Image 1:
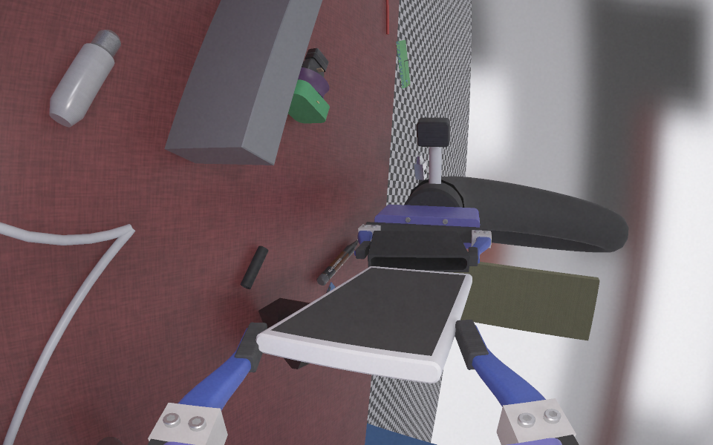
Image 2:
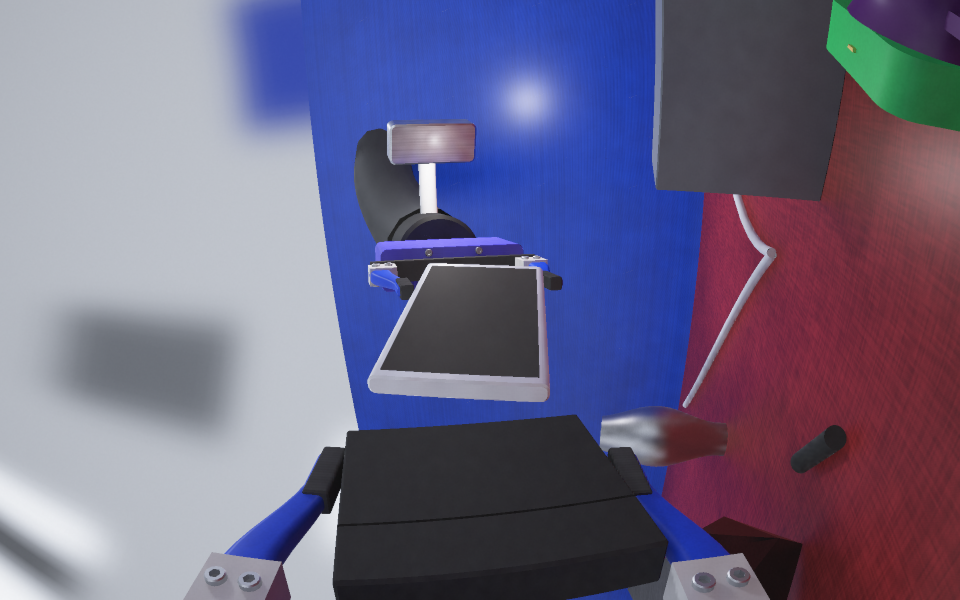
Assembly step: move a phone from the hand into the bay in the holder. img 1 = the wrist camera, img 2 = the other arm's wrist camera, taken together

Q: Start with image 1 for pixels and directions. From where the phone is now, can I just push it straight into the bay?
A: No. Tilt the phone's tail end 12.9° right and 9.9° farther from the camera, pivoting on its leading end. Shift the phone 1.1 mm right and 3.4 mm farther from the camera. Then slide it straight in.

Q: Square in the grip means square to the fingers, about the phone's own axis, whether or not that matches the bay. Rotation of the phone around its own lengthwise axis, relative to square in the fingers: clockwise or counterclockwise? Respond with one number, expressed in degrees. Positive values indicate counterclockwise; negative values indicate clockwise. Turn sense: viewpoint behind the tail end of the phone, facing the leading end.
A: -1.9

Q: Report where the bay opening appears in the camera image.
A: [419, 263]

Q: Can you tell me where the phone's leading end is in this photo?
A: [418, 275]

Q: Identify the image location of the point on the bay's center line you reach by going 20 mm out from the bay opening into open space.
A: [420, 273]

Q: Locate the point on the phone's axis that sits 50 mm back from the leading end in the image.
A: [399, 297]

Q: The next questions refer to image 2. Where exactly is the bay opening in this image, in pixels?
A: [464, 441]

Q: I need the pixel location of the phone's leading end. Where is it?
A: [456, 390]

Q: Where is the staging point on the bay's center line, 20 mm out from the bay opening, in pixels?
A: [456, 413]

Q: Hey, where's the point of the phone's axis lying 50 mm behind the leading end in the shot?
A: [470, 331]

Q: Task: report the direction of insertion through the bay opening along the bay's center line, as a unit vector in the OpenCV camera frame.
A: [0.16, 0.25, -0.95]

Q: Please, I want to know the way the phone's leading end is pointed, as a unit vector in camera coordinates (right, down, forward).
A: [-0.08, 0.38, -0.92]

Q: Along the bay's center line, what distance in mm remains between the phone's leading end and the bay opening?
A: 32.2 mm

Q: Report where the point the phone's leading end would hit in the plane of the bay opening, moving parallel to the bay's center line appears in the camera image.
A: [469, 432]

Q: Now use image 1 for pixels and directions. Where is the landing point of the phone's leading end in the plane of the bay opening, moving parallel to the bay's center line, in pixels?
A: [416, 259]
